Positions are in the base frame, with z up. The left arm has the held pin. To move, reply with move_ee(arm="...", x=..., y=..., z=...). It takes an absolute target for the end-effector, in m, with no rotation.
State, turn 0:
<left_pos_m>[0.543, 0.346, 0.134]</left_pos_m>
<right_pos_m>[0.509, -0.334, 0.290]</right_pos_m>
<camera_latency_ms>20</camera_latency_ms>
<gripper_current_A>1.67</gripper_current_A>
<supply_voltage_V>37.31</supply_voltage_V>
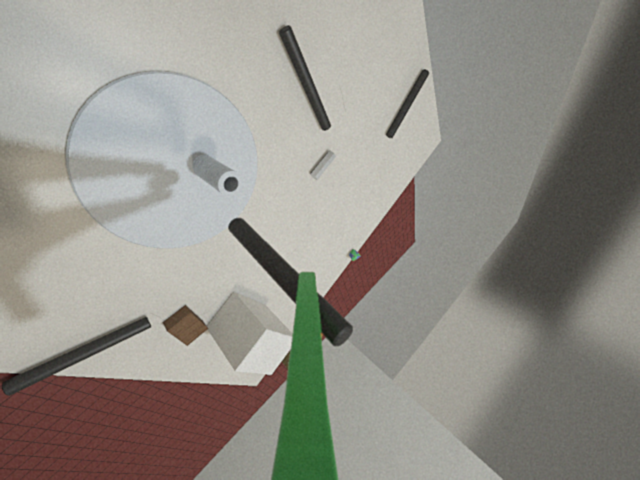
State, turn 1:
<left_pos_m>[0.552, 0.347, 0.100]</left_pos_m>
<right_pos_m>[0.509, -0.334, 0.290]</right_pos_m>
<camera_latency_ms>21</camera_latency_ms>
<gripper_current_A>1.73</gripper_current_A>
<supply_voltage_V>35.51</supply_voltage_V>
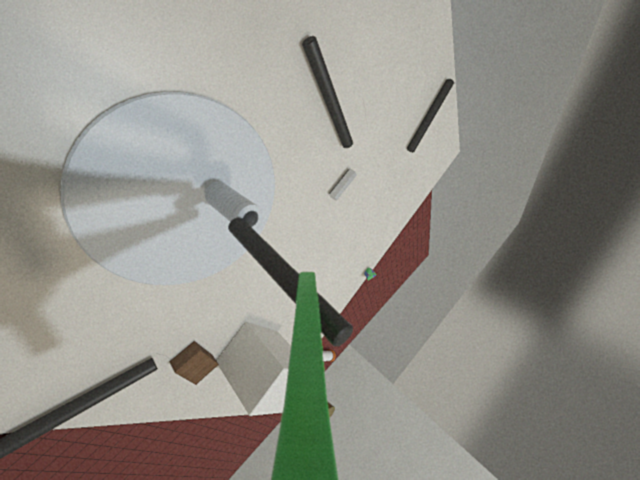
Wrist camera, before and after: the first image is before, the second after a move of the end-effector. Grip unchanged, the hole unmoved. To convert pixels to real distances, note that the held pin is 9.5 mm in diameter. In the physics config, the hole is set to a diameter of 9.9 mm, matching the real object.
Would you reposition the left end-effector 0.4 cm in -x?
move_ee(arm="left", x=0.548, y=0.347, z=0.100)
